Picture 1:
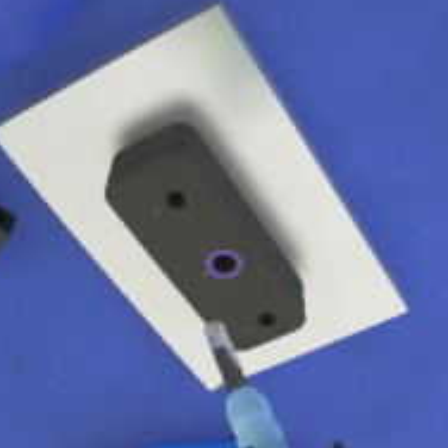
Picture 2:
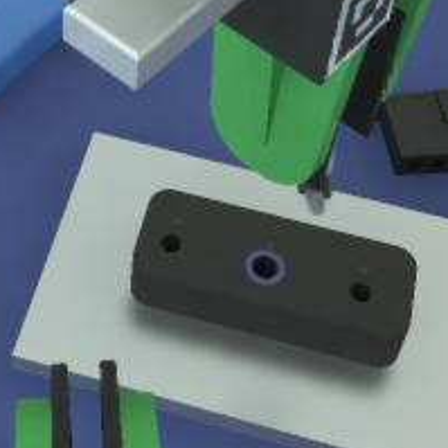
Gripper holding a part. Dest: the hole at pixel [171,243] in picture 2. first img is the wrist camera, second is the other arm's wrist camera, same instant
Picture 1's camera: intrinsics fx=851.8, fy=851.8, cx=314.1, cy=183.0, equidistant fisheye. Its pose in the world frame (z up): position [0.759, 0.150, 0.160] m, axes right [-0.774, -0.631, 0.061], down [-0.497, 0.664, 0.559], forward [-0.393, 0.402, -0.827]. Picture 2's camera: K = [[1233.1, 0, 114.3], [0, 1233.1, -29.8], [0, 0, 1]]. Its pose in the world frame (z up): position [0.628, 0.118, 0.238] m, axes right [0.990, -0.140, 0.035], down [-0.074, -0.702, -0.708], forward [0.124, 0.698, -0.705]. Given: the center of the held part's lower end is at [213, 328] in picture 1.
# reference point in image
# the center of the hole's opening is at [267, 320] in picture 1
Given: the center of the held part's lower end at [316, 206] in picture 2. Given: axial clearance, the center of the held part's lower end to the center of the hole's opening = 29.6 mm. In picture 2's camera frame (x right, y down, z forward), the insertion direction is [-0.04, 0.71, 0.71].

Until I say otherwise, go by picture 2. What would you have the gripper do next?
Tilt the part's tail end 9° right and 15° farther from the camera, pivoting on its tip. Move the part 27.8 mm left and 3.7 mm farther from the camera. Then guide it straight in.
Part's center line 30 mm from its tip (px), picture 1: [260, 438]
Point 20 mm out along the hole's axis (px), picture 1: [269, 379]
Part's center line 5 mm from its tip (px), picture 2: [315, 196]
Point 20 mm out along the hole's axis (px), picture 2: [178, 189]
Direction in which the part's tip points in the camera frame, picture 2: [0.17, 0.53, 0.83]
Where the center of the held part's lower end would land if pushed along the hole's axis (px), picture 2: [295, 285]
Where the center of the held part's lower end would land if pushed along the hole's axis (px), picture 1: [217, 238]
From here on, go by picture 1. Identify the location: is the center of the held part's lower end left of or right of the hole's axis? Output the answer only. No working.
Left
